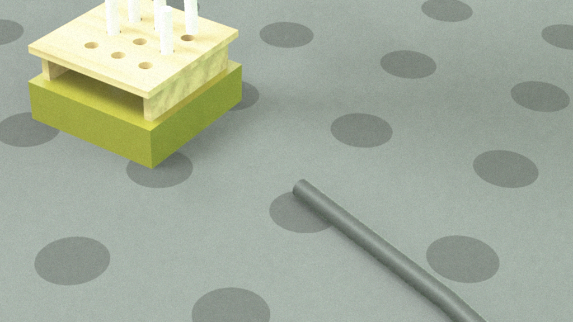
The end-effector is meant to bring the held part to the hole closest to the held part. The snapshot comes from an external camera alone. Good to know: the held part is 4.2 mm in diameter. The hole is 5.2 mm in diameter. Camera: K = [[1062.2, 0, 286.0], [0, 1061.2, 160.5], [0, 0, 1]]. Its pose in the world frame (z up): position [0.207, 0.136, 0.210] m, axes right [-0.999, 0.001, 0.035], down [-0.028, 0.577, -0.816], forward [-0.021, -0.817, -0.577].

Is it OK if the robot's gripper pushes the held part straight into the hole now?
Not yet. Swing the held part's top 2.2° right and 4.1° toward the camera, pivoting on its leading end. Move the held part 1.7 mm left and 1.2 mm away from the camera. Then slide it straight in.
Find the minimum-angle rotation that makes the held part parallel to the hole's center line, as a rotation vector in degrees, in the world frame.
[-4, -2, 0]
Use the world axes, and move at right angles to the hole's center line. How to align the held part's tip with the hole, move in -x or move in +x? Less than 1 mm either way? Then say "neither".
+x
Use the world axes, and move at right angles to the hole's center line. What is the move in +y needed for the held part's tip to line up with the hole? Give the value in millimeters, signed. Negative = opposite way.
-1.1
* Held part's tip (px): (192, 32)
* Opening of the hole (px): (187, 37)
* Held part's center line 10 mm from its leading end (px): (190, 5)
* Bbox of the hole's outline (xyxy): [180, 34, 195, 41]
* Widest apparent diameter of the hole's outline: 15 px
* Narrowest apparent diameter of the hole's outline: 7 px
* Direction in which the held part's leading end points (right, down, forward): [0.01, 0.85, 0.52]
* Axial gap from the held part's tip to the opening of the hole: 3.0 mm
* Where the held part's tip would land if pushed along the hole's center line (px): (192, 39)
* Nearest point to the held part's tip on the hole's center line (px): (187, 30)
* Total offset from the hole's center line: 2.1 mm
